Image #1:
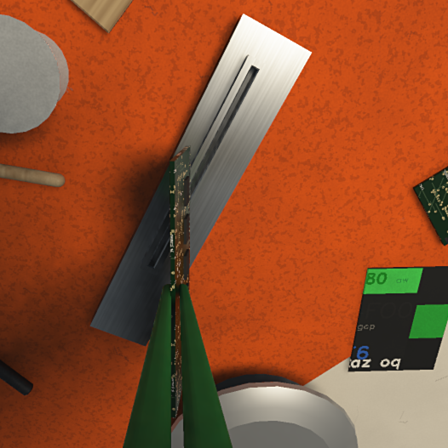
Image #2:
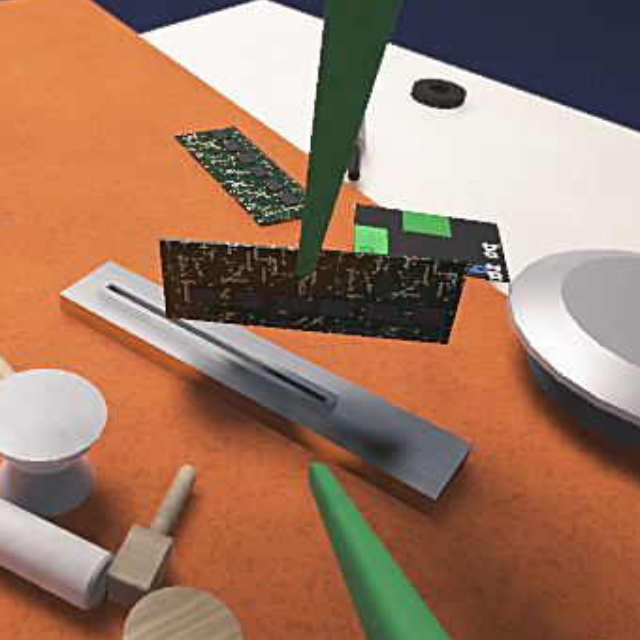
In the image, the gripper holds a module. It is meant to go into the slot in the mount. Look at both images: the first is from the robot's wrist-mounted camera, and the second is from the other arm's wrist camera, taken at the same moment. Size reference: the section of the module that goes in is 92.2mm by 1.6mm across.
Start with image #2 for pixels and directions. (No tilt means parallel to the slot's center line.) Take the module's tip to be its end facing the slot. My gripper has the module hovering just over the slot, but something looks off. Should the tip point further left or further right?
Further left.

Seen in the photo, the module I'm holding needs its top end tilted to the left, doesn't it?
No

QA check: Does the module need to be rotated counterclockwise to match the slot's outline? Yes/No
No

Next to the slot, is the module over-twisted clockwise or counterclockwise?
counterclockwise

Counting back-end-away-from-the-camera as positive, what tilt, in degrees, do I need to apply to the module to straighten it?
10 degrees

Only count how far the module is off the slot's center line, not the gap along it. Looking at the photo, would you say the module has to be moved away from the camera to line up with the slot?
Yes

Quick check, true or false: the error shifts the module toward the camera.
True
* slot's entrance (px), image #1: [198, 176]
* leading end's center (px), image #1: [187, 259]
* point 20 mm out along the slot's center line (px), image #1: [201, 192]
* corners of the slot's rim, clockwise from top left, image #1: [250, 70], [256, 73], [155, 265], [149, 262]
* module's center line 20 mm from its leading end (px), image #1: [180, 281]
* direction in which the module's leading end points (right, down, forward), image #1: [0.14, -0.29, 0.95]
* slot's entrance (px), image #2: [209, 338]
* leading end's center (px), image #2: [302, 329]
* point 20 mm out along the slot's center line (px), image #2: [214, 293]
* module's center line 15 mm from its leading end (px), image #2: [304, 298]
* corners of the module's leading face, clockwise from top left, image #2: [173, 315], [439, 340], [439, 344], [173, 318]
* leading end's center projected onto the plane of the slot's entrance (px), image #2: [295, 361]
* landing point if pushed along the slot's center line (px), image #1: [186, 243]
